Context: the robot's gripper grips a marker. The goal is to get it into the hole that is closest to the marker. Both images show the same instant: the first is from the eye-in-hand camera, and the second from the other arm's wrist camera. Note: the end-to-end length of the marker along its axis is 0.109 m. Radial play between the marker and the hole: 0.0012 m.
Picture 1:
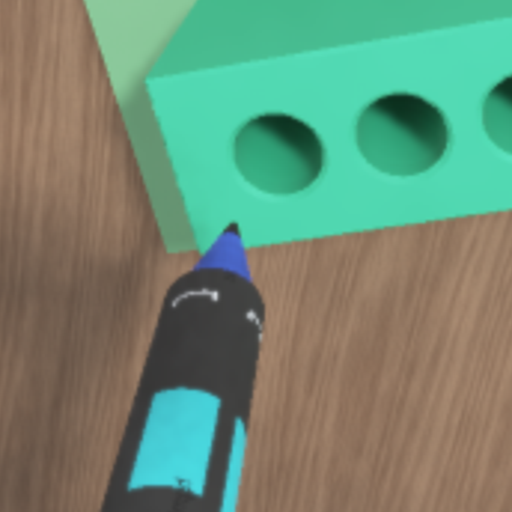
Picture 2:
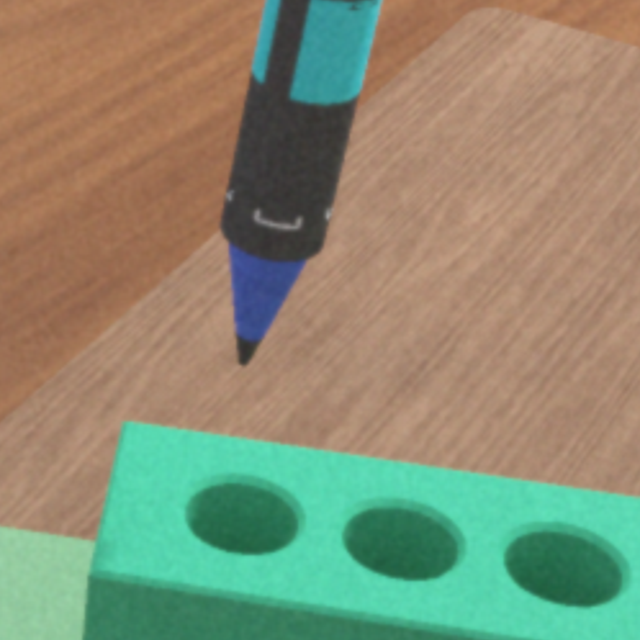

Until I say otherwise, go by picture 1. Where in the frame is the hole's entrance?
(277, 157)
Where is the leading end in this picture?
(233, 225)
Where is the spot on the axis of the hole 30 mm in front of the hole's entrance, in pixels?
(247, 246)
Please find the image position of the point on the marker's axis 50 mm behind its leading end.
(183, 444)
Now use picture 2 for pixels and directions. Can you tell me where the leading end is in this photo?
(243, 363)
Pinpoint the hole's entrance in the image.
(241, 513)
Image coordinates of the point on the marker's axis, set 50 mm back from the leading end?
(308, 68)
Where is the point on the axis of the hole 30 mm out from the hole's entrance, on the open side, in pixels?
(262, 352)
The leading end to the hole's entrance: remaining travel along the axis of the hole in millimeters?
26.1 mm
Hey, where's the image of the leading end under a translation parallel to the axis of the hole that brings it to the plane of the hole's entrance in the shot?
(225, 502)
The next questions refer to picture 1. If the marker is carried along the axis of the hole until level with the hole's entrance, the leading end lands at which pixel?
(260, 150)
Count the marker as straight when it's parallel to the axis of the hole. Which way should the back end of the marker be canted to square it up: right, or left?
It should be canted left.
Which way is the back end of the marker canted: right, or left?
It's canted right.
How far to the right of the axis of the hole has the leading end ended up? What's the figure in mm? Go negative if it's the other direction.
-3.4
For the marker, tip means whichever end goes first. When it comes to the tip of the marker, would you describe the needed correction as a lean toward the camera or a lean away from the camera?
Toward
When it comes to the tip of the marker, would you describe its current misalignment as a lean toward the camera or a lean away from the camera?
Away
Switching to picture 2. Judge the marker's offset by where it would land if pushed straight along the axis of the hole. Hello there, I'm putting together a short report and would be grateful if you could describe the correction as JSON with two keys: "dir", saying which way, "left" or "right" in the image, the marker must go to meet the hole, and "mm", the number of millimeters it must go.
{"dir": "right", "mm": 2.6}
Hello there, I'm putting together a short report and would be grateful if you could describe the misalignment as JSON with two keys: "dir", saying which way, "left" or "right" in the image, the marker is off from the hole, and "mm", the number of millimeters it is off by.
{"dir": "left", "mm": 2.6}
